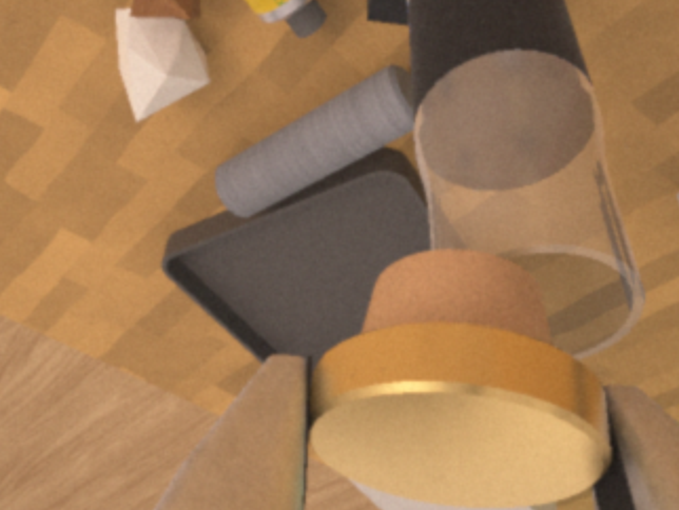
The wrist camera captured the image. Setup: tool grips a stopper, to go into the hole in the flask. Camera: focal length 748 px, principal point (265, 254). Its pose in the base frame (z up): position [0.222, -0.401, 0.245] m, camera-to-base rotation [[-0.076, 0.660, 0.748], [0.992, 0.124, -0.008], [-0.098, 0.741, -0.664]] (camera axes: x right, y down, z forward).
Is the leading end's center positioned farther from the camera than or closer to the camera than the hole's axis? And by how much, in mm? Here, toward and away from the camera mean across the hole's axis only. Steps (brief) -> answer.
Leading end at (455, 298), hole at (536, 312)
Gap along the axis ≈ 3.9 mm
Pushed straight in, it lands at (454, 281)
Its miss has a component of 39.4 px closer to the camera
Scale that way ≈ 3.49 px/mm
Offset = 39.4 / 3.49 = 11.3 mm
Answer: closer, 11.3 mm
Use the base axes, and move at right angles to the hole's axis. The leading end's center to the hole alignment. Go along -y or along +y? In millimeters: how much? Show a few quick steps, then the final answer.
Move right ≈ 13.3 mm, along [-0.37, 0.93, 0.00]
Move farther from the camera ≈ 11.3 mm, along [0.93, 0.37, 0.00]
y: 13.3 × 0.93 + 11.3 × 0.37 = 16.6 mm
Answer: +y, 16.6 mm
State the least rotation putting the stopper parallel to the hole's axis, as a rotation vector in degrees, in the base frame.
[-4, -6, 0]
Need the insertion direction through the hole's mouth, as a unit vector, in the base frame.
[0.00, 0.00, -1.00]
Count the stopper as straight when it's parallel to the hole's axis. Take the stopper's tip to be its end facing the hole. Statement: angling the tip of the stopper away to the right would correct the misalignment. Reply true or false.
false
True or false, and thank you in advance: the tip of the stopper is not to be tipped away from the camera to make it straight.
False
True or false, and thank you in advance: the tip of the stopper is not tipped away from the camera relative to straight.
True
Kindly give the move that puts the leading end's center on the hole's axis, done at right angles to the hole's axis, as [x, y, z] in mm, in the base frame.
[5.5, 16.6, 0.0]
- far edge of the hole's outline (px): (540, 361)
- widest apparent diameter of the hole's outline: 187 px
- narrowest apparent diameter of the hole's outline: 108 px
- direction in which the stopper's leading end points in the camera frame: [0.18, -0.80, 0.58]
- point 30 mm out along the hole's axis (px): (564, 464)
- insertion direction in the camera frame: [0.10, -0.74, 0.66]
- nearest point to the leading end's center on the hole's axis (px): (539, 329)
